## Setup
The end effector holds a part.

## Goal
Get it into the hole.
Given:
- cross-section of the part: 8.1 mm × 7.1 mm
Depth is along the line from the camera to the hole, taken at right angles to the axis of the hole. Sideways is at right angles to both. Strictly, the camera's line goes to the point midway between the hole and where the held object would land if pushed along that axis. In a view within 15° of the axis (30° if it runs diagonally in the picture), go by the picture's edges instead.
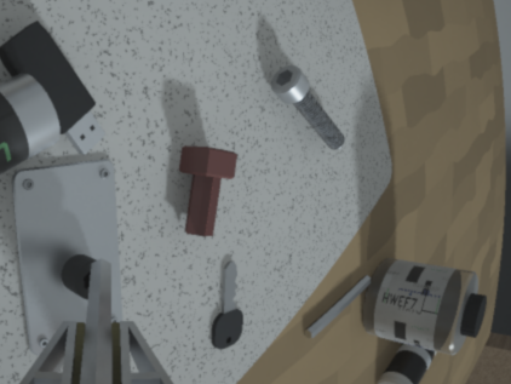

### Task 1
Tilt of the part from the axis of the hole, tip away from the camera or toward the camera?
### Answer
Away

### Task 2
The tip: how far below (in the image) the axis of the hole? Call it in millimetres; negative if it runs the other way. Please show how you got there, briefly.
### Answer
Tip at (101, 268), hole at (93, 280)
Gap along the axis ≈ 3.4 mm
Pushed straight in, it lands at (96, 265)
Its miss has a component of 15.0 px up in the image
Scale that way ≈ 2.68 px/mm
Offset = 15.0 / 2.68 = 5.6 mm
So: -5.6

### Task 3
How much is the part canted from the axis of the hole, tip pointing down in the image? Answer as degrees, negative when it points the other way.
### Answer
-22

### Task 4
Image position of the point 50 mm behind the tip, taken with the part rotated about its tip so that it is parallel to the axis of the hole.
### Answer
(196, 310)
